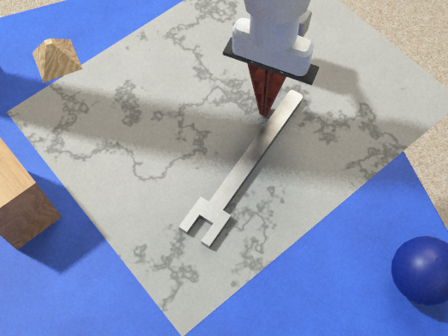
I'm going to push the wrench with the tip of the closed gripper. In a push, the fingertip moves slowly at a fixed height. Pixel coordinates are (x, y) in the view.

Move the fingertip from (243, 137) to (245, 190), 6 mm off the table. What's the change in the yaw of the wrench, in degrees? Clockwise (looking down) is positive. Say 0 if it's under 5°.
0
